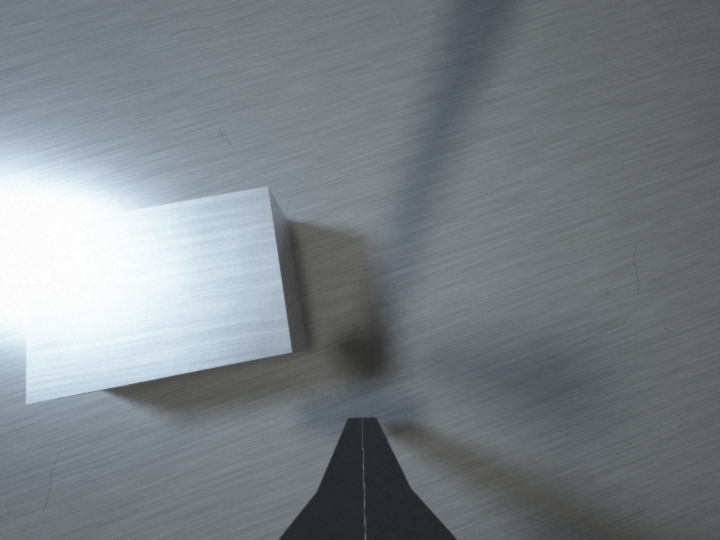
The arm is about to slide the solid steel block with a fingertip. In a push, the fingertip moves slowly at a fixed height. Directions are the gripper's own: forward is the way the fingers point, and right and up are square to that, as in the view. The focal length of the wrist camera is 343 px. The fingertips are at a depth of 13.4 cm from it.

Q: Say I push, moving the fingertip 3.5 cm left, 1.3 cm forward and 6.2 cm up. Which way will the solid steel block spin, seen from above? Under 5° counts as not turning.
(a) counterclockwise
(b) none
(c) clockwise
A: a

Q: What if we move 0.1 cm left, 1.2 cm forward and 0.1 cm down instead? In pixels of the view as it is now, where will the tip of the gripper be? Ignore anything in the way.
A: (359, 413)

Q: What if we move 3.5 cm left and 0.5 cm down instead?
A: (273, 437)

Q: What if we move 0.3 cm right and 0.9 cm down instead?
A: (370, 444)

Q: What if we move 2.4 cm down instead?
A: (363, 484)

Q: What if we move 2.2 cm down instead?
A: (363, 477)

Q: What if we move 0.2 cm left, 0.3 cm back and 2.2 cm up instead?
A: (355, 367)
